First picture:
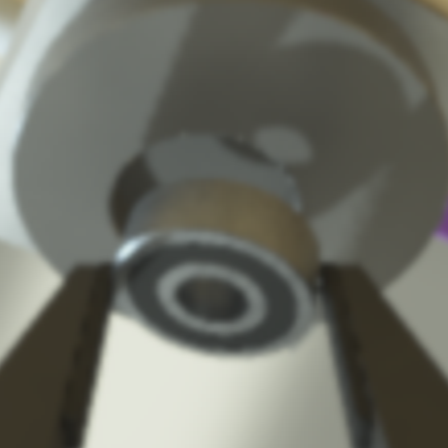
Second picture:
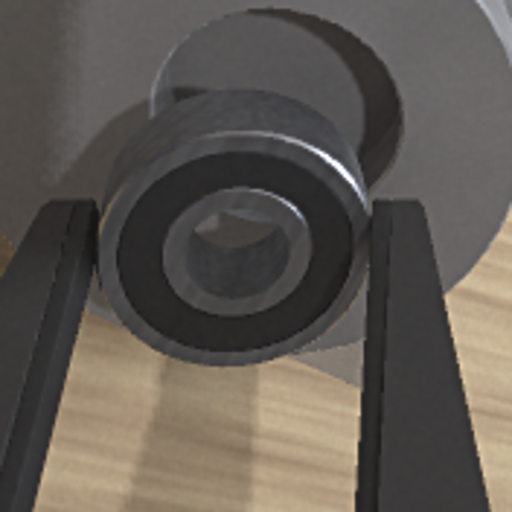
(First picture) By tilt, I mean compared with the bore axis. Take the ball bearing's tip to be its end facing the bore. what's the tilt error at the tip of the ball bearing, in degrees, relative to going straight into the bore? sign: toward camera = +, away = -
+5°
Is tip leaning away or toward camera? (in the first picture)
toward
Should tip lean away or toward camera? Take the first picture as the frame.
away
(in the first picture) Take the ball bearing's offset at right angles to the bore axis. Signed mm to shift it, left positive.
3.1 mm
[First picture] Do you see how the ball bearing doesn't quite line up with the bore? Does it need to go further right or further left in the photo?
It needs to go further left.
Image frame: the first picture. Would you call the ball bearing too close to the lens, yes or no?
Yes
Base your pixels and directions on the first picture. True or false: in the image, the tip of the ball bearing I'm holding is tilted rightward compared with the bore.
True
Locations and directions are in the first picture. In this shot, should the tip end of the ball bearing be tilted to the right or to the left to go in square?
It should be tilted to the left.
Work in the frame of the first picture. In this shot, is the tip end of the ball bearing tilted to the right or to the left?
It's tilted to the right.
